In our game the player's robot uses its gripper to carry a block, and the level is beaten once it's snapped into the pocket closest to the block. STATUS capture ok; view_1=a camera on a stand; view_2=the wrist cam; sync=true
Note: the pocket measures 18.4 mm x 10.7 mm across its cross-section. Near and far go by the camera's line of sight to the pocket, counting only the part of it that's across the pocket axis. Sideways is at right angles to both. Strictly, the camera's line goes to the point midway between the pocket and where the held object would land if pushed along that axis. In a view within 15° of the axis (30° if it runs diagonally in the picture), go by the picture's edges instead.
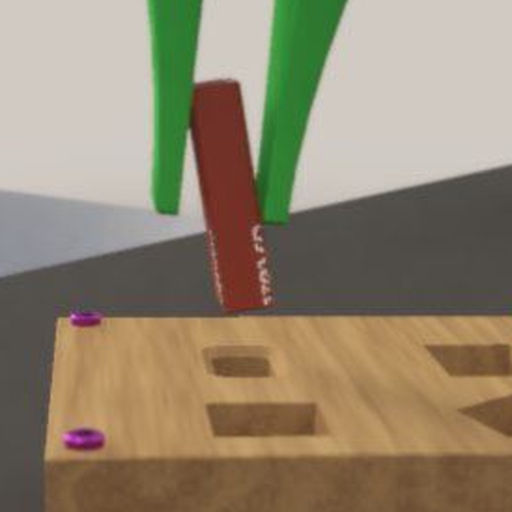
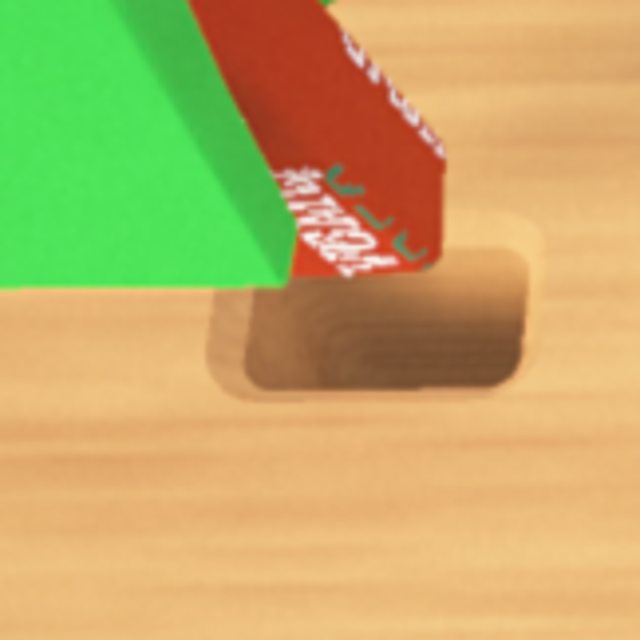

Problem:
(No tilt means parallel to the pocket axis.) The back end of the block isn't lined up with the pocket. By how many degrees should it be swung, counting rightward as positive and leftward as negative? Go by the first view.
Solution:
+10°
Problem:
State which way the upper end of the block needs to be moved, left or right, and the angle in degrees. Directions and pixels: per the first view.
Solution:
Right, 10 degrees
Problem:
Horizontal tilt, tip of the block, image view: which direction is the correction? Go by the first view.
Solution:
Left
